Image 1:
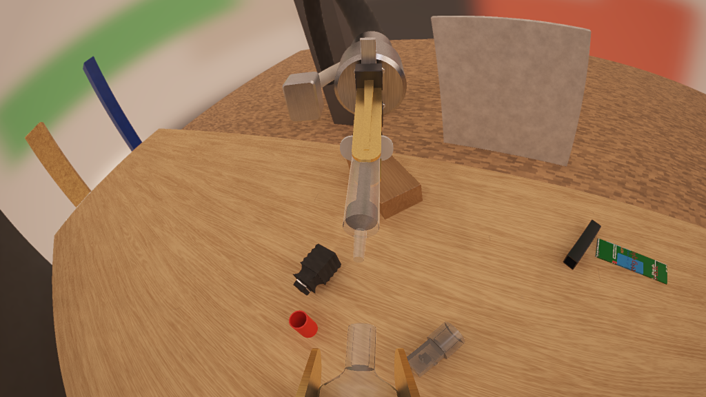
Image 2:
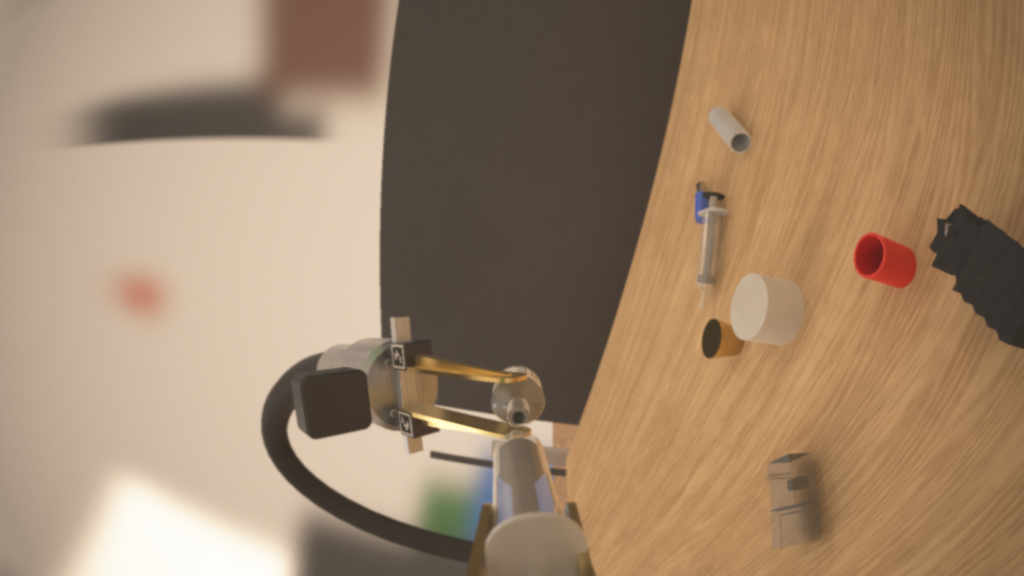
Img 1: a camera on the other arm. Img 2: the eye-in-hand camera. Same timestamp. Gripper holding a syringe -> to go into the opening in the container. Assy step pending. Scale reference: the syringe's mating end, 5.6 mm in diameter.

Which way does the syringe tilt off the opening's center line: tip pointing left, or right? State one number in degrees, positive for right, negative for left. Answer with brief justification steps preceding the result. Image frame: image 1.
Tip at (358, 259)
50 mm back along its center line: (364, 180)
If it were straight, that would be at (363, 178)
The difference has a component of 0.6 px right
At about 1.89 px/mm, that's 0.6 / 1.89 = 0.3 mm
Its rear end leans asin(0.3 / 50) = 0° that way
So: 0

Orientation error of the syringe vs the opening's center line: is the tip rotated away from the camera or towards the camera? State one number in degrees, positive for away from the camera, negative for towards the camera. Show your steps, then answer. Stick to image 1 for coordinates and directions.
Tip at (358, 259)
50 mm back along its center line: (364, 180)
If it were straight, that would be at (363, 178)
The difference has a component of 2.7 px away from the camera
At about 1.41 px/mm, that's 2.7 / 1.41 = 1.9 mm
Its rear end leans asin(1.9 / 50) = 2° that way, so its tip points towards the camera
So: -2
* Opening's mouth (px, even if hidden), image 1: (362, 326)
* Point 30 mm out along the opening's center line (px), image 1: (365, 258)
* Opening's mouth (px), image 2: (518, 417)
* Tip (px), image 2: (516, 434)
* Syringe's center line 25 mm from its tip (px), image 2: (520, 463)
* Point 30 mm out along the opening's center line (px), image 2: (519, 443)
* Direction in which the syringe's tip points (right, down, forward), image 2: [-0.05, -0.01, 1.00]
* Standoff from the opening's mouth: 28.4 mm
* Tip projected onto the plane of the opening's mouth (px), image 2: (515, 411)
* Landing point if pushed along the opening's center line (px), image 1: (354, 325)

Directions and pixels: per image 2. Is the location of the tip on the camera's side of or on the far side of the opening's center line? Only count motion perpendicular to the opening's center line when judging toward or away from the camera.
Camera's side

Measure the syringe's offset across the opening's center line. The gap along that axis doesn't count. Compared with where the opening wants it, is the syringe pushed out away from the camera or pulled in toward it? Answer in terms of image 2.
Pulled in
